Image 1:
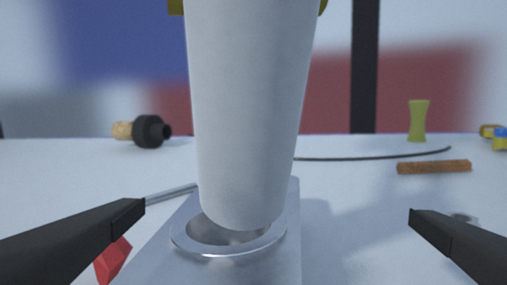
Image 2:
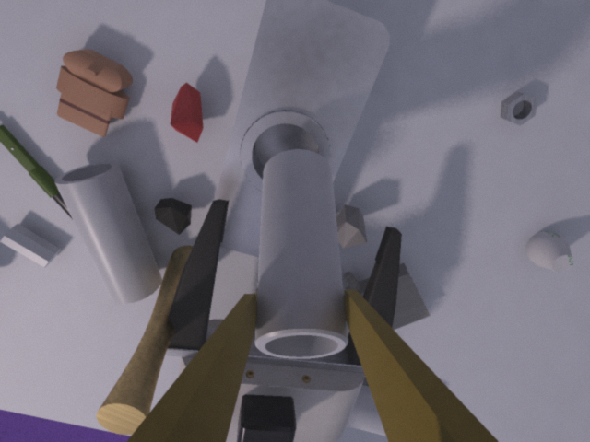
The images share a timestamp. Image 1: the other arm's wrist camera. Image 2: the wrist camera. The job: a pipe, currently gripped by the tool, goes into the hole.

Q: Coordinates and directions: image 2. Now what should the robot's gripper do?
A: Swing the pipe's rear end 27 degrees nearer to the camera, pivoting on its leading end. Shift the pipe 6.4 mm to the left and 4.4 mm nearer to the camera. Then slide it straight in.
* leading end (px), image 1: (243, 194)
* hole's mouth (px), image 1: (228, 223)
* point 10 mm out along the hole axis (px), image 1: (227, 201)
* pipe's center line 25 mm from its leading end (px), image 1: (245, 147)
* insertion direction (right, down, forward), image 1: [0.05, 0.98, 0.20]
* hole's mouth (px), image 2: (285, 157)
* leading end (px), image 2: (297, 174)
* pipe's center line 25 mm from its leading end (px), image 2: (298, 213)
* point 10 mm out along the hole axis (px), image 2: (285, 163)
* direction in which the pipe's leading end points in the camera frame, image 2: [-0.01, -0.82, 0.58]
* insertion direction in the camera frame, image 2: [-0.01, -0.47, 0.88]
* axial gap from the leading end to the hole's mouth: 13.9 mm
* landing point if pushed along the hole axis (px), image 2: (297, 165)
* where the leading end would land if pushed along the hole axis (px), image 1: (245, 226)
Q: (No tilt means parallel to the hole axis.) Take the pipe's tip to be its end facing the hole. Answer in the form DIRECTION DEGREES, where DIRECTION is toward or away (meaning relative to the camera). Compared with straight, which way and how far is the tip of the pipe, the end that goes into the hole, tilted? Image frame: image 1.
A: away 26
